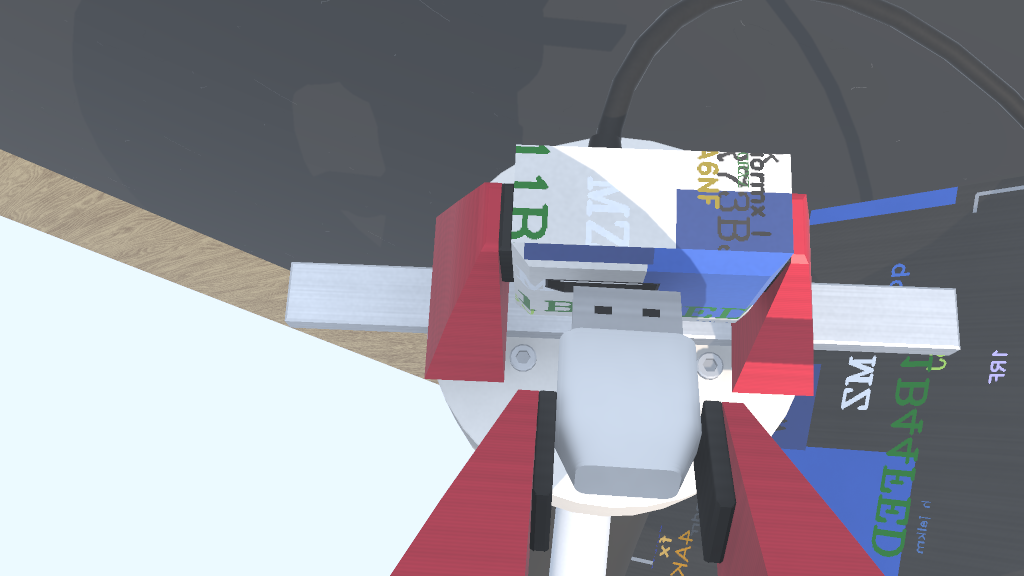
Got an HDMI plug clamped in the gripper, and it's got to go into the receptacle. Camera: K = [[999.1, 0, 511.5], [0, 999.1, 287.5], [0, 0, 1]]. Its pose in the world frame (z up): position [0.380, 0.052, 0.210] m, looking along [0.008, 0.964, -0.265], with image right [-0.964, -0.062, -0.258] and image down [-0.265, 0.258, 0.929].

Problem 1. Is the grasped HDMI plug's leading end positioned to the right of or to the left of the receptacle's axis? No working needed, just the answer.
Right
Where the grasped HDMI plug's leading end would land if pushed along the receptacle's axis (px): (625, 282)
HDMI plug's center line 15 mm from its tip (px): (626, 388)
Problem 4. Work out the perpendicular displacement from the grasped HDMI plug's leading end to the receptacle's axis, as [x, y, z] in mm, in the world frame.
[2.8, 3.0, 0.7]
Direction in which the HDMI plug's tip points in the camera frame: [0.07, -0.72, 0.69]
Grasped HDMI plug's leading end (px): (625, 299)
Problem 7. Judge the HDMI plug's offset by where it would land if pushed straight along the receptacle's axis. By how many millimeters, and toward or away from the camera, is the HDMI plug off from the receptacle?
2.5 mm toward the camera.
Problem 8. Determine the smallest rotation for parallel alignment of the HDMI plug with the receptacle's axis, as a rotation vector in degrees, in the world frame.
[-26, -3, -6]
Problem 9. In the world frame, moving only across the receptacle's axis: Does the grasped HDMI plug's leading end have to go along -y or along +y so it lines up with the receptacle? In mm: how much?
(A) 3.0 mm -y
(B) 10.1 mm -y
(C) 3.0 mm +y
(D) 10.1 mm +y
C
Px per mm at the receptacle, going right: 7.3
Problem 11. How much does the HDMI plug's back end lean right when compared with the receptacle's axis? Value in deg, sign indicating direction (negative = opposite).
1
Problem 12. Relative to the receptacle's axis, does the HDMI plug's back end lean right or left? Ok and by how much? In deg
1° right
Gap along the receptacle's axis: 2.3 mm
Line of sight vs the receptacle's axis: 73°
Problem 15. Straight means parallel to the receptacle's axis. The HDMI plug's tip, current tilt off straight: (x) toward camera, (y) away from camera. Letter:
y
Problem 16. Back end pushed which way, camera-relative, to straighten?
Away from the camera.
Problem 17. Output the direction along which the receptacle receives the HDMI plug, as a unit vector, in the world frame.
[0.21, 0.02, -0.98]
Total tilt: 27°
